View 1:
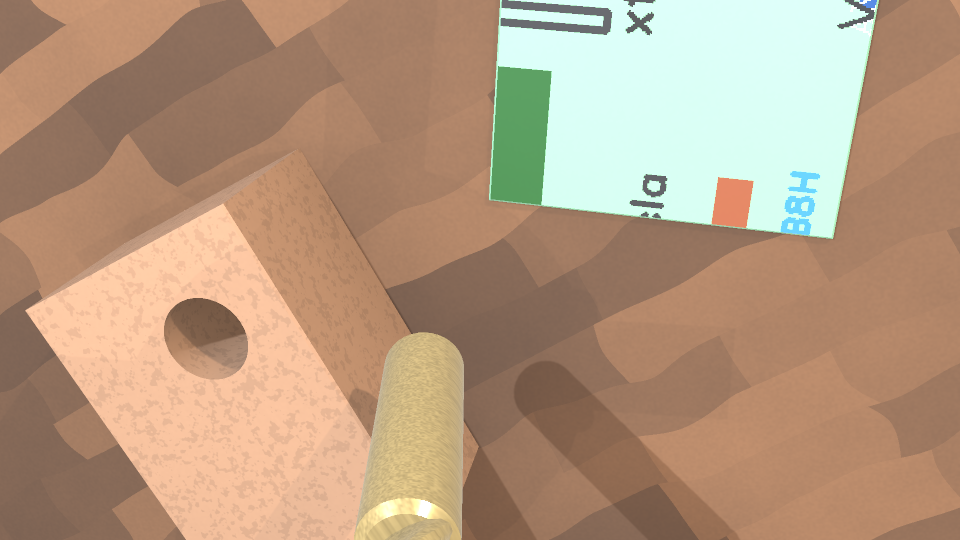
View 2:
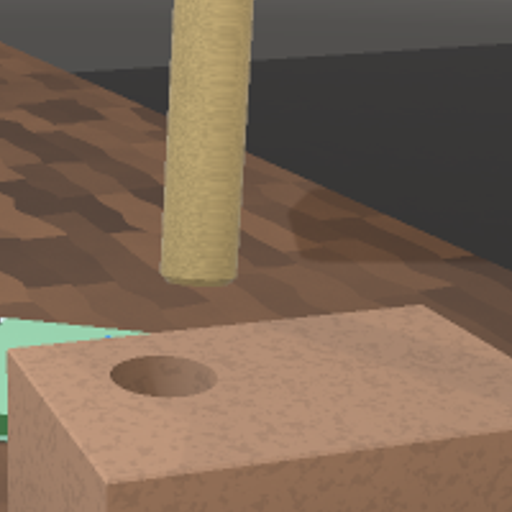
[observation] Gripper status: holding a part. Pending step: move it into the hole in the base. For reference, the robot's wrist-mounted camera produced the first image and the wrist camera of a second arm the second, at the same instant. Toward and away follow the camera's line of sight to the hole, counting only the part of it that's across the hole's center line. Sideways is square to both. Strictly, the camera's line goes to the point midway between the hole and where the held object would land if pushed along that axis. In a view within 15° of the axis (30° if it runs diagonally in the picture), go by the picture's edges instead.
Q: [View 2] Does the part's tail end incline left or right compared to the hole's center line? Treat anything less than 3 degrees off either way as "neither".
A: neither
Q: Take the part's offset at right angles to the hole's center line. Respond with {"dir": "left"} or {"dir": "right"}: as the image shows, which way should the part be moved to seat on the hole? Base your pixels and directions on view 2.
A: {"dir": "left"}
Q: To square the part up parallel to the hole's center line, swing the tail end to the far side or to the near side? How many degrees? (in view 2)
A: 12 degrees to the near side
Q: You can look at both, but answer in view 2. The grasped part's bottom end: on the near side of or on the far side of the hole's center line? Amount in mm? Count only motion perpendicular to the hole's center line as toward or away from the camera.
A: 37.7 mm to the far side
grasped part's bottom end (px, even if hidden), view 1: (424, 365)
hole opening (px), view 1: (205, 339)
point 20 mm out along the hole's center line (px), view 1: (147, 396)
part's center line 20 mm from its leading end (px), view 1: (418, 427)
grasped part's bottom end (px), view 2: (197, 282)
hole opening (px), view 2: (163, 375)
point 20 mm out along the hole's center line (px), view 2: (170, 238)
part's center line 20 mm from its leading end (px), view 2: (204, 160)
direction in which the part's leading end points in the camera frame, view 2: [-0.03, 0.98, 0.20]
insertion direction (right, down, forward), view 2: [0.00, 0.92, 0.40]
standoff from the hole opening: 1.2 mm
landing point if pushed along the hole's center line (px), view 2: (197, 289)
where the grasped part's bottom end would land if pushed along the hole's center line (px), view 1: (426, 361)
